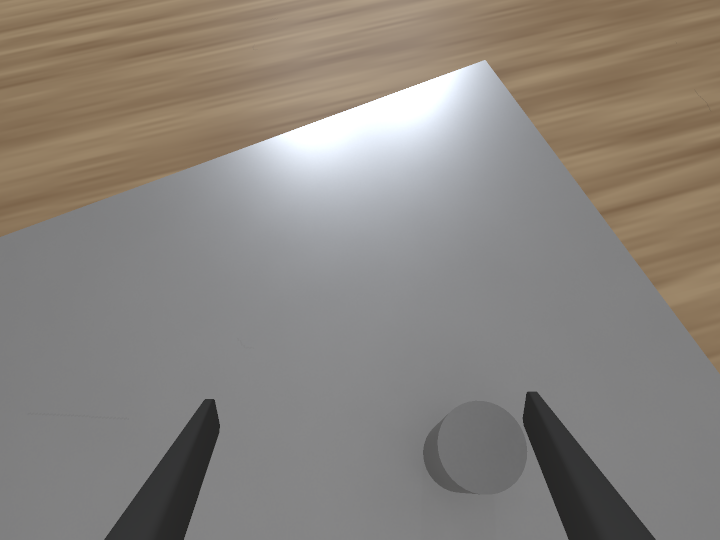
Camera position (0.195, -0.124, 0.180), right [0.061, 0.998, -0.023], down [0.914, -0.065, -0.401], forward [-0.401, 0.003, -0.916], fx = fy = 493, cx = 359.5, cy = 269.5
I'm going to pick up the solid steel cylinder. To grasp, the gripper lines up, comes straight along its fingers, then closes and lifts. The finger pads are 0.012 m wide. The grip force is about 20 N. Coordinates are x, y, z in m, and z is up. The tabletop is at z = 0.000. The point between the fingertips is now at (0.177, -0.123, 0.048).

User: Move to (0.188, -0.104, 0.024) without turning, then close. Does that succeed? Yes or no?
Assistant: Yes

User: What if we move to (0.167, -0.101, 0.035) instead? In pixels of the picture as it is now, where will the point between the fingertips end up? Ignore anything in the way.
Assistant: (444, 375)

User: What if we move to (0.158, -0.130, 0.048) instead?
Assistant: (340, 342)

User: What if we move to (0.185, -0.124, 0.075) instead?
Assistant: (366, 430)

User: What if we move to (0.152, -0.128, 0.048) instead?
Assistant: (347, 321)

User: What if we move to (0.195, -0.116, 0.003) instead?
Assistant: (395, 485)

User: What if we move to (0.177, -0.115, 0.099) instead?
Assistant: (417, 362)
